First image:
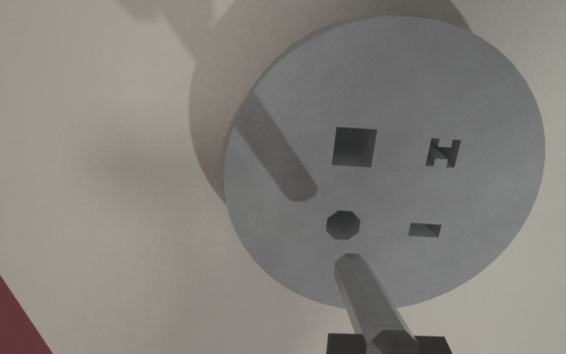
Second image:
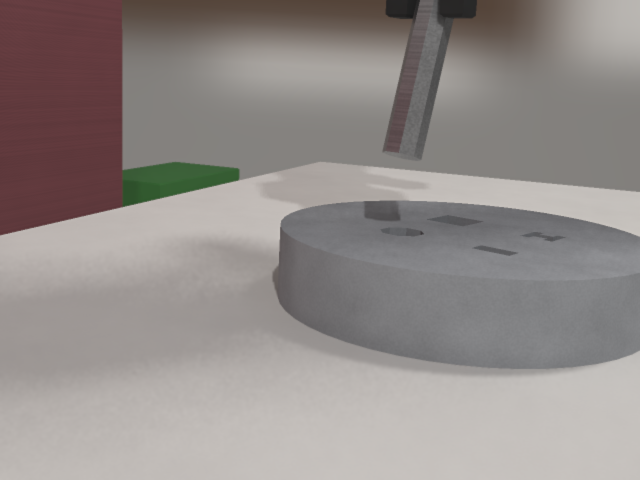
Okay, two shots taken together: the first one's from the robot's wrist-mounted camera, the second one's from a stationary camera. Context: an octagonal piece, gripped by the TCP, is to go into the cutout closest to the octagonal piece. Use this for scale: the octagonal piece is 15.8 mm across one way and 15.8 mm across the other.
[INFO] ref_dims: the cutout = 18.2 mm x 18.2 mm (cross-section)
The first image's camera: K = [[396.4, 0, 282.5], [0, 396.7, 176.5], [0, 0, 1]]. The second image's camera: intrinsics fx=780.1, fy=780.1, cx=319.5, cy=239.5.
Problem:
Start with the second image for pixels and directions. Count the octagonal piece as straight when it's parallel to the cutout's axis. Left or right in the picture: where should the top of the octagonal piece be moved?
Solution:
Left
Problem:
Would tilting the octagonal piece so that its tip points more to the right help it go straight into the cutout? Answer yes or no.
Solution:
yes
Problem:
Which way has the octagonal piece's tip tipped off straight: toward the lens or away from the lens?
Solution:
Toward the lens, by 13°.
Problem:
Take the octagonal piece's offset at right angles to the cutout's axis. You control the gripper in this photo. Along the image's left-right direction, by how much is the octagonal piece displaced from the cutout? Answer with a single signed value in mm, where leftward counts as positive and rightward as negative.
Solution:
+2.5 mm
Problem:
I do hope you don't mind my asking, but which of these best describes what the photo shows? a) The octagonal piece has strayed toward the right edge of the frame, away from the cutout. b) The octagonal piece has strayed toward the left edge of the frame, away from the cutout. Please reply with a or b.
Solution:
b
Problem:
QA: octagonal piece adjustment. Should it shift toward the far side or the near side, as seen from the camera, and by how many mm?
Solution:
Far side, 3.7 mm
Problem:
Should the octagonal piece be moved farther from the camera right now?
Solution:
Yes
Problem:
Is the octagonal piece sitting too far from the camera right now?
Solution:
No
